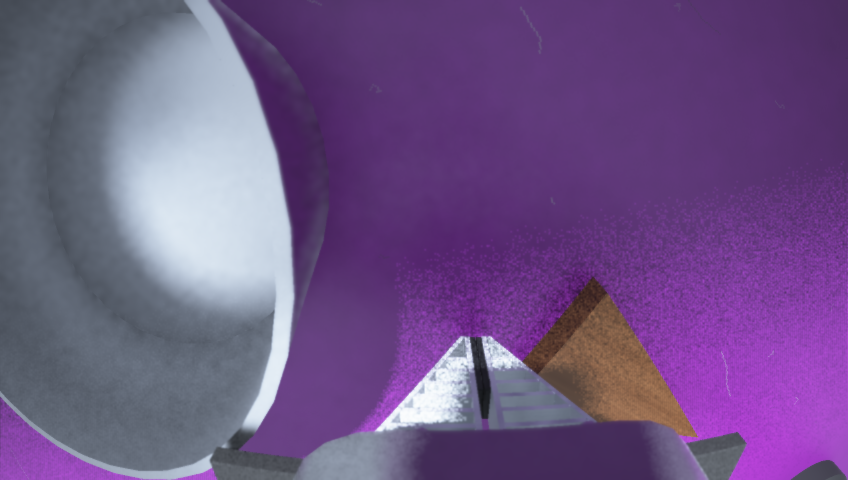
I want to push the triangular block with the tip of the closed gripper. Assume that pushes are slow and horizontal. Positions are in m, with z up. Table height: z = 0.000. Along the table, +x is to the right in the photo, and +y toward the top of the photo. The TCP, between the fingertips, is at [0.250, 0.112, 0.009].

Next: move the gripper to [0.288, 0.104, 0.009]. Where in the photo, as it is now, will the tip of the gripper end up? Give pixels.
[576, 365]

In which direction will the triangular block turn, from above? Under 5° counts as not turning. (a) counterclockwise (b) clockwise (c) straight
c

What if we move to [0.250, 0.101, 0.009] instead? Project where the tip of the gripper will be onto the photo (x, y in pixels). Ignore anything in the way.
[472, 375]
